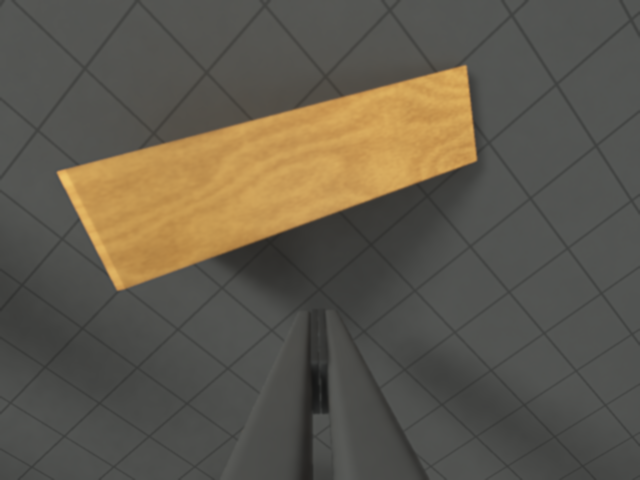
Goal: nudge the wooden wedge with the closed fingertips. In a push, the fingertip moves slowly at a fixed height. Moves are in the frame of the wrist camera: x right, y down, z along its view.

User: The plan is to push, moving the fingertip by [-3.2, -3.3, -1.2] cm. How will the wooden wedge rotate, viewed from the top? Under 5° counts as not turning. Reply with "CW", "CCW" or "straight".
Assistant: CW

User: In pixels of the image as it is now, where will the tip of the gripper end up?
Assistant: [204, 227]

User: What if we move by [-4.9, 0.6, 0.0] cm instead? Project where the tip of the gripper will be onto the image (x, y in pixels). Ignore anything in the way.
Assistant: [165, 350]

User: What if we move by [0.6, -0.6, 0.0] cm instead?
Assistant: [336, 313]

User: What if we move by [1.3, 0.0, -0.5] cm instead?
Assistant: [360, 335]
